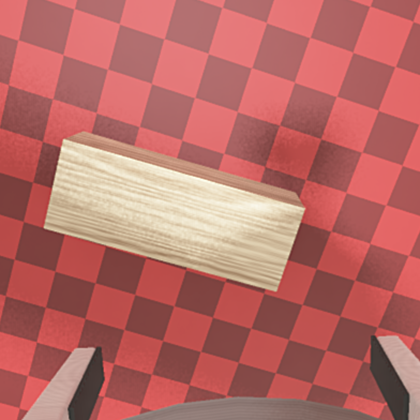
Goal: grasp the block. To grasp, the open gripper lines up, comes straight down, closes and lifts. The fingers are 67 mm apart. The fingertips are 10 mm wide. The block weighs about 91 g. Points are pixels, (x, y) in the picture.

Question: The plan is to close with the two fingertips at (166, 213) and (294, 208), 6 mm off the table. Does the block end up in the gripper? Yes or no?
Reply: No
